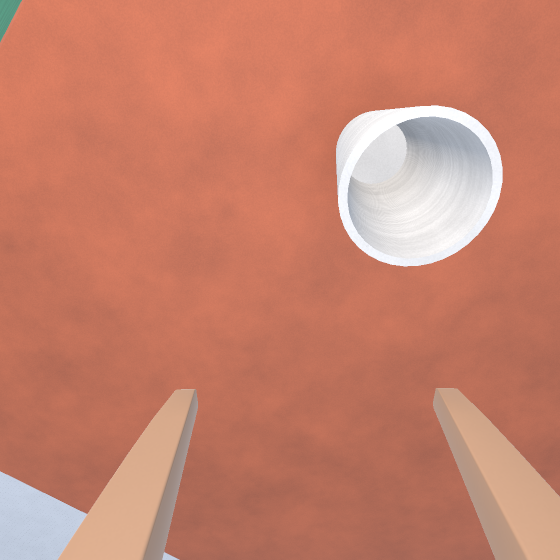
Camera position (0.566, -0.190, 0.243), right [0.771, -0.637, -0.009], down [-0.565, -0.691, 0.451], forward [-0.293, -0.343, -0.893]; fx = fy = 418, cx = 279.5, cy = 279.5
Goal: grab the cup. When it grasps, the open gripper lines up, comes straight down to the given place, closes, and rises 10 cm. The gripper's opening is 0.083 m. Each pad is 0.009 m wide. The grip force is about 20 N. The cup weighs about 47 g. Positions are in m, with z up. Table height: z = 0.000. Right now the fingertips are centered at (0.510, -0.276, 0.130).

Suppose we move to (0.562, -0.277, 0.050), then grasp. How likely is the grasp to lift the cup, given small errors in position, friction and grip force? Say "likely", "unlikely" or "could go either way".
unlikely

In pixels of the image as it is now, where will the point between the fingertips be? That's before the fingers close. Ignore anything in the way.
(389, 229)

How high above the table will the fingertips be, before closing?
0.050 m
